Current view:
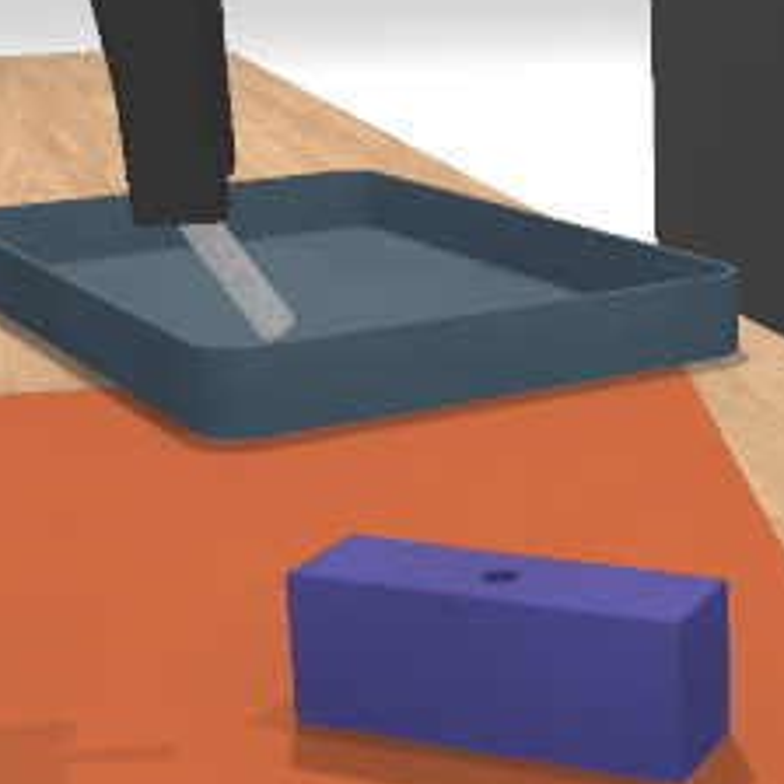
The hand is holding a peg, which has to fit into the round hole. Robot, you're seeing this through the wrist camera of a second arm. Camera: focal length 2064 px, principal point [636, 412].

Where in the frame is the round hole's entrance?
[500, 576]
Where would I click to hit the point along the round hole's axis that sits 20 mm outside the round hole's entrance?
[495, 454]
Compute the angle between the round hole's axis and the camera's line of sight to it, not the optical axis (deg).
70 degrees
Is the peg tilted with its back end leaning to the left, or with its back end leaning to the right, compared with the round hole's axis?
left
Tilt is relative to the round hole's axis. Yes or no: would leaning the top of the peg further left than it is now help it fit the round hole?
no
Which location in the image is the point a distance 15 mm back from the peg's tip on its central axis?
[221, 252]
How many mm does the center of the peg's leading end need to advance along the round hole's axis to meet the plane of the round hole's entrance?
41 mm
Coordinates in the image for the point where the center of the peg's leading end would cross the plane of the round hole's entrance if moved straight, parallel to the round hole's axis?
[300, 585]
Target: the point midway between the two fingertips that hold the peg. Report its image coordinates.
[186, 188]
